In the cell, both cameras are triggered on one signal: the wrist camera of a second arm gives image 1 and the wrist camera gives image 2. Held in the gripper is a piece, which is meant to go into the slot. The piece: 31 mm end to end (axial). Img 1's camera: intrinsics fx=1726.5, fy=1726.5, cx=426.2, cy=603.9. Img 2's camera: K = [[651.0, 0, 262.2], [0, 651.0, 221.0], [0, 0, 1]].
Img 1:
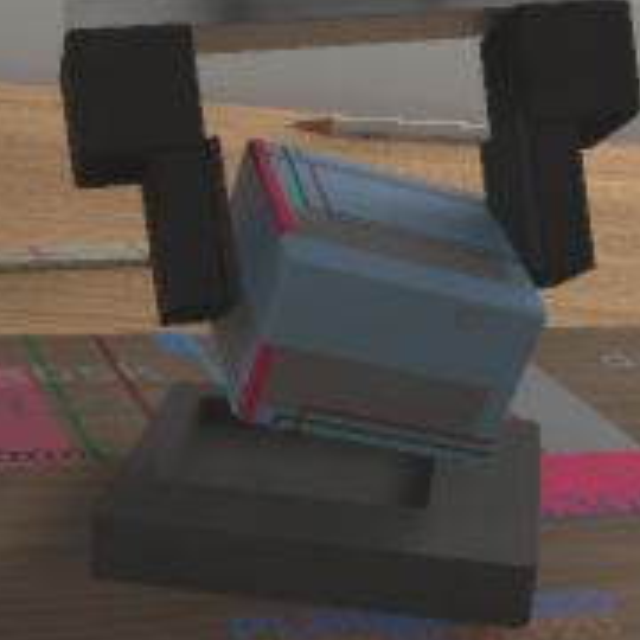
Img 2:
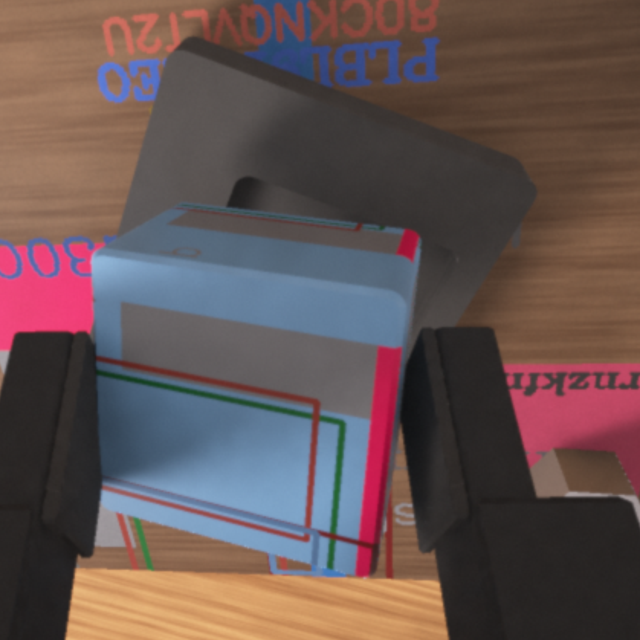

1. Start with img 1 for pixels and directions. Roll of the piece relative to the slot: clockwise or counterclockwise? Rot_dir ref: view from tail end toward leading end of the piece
counterclockwise

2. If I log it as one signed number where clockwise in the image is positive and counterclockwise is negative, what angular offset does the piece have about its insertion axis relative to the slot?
-19°

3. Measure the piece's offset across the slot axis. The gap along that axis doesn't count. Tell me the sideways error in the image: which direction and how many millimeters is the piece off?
Right, 5 mm

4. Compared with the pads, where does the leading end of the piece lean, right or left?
left

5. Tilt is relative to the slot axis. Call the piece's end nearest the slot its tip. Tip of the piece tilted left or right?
Left

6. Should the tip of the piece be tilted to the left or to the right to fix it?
The tip should be tilted to the right.

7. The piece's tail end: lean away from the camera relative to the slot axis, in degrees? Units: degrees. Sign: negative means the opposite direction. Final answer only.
-9

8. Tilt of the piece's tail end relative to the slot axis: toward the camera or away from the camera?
toward

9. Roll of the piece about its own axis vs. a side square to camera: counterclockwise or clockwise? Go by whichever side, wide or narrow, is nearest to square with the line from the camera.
counterclockwise

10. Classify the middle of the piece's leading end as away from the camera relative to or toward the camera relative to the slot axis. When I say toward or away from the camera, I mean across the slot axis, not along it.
toward
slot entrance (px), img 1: (306,448)
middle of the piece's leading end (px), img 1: (339,377)
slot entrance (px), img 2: (308,305)
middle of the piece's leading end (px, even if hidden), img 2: (286,330)
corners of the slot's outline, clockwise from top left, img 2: (239,171), (463,254), (366,415), (173,349)
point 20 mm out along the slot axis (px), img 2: (304,367)
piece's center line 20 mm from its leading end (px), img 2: (254,381)
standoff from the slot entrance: 15 mm
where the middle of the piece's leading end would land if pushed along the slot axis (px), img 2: (291,286)
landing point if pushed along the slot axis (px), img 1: (332,457)

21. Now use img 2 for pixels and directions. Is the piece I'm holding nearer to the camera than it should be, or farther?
It's nearer than it should be.

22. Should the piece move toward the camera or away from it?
away
